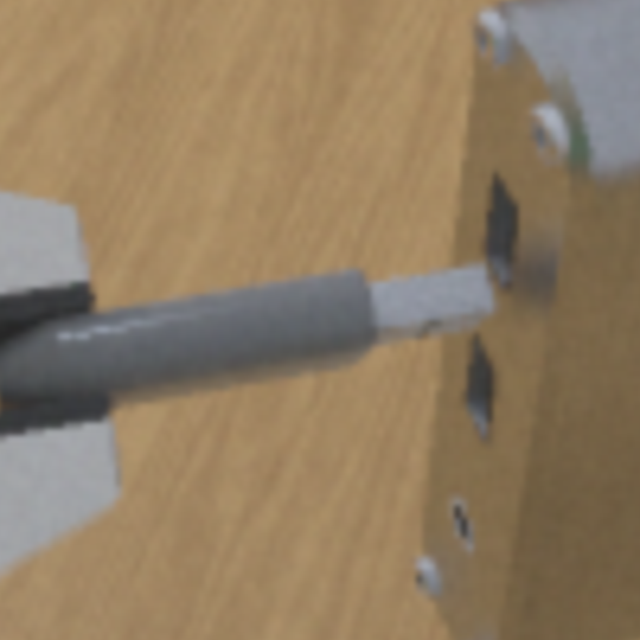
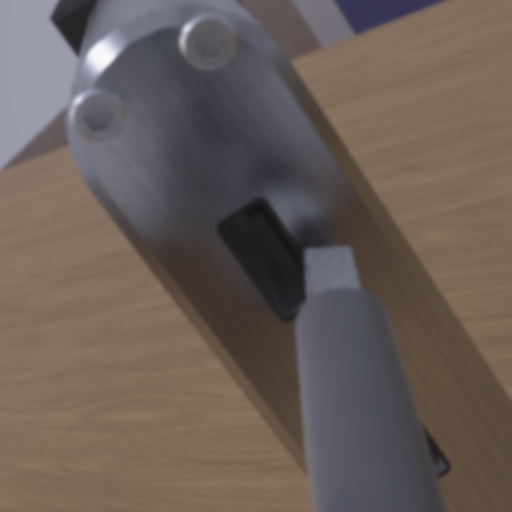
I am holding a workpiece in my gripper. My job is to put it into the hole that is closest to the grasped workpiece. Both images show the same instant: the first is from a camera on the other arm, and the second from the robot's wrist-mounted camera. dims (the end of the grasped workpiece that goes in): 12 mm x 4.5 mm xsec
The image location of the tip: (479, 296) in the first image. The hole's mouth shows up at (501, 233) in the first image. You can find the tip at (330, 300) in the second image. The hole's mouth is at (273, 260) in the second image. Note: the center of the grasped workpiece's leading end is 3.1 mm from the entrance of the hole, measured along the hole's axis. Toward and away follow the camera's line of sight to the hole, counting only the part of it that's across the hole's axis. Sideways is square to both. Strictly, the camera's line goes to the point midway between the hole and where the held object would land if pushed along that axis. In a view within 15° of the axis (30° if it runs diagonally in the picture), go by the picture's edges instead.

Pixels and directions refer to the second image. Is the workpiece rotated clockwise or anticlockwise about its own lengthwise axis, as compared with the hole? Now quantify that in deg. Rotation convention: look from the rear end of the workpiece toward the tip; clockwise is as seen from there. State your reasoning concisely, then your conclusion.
Across its tip, its midline runs from (307, 302) to (353, 298)
Matched to the hole, that would run from (310, 311) to (350, 289)
So it's rolled about 28° clockwise
So: clockwise, 28 degrees

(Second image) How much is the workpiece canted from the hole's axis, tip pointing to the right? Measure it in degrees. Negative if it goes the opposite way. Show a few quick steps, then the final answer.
Tip at (330, 300)
20 mm back along its center line: (358, 451)
If it were straight, that would be at (393, 430)
The difference has a component of 40.0 px to the left
At about 13.33 px/mm, that's 40.0 / 13.33 = 3.0 mm
Its rear end leans asin(3.0 / 20) = 9° that way, so its tip points to the right
So: 9

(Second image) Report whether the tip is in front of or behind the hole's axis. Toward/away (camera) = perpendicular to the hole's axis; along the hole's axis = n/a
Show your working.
The second image: tip at (330, 300), hole at (273, 260)
The first image: tip at (479, 296), hole at (501, 233)
Let g be the gap along the axis, d the offset away from the second image's camera, and s the offset to the right in the second image
s ≈ 3.5 mm
In the second image it looks 5.5 mm out along the axis: 0.46 g + 0.89 d - 0.04 s = 5.5
In the first image it looks 3.8 mm out along the axis: 0.95 g + 0.29 d - 0.13 s = 3.8
Solving: g = 3.0 mm, d = 4.8 mm
So: behind

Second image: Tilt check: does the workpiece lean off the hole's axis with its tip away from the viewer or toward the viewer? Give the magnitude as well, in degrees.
toward, 2 degrees

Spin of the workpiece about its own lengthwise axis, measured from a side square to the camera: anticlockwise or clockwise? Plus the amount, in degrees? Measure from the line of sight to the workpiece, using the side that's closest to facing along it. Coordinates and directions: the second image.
clockwise, 6 degrees

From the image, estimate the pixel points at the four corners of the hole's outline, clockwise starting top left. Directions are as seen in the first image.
(496, 174), (517, 211), (506, 290), (486, 254)

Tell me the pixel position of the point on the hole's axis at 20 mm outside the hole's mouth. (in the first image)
(308, 292)

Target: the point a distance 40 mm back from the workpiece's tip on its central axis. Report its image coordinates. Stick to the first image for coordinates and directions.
(68, 367)

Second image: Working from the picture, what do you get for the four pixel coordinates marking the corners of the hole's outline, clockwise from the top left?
(220, 227), (260, 201), (325, 293), (286, 318)

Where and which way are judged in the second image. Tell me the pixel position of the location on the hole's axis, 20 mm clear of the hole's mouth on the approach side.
(318, 375)

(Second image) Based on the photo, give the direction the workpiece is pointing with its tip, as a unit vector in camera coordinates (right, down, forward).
[0.01, -0.29, 0.96]

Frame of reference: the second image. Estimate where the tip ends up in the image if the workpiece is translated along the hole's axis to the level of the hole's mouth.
(323, 285)

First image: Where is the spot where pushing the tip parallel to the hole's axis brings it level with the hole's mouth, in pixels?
(508, 287)
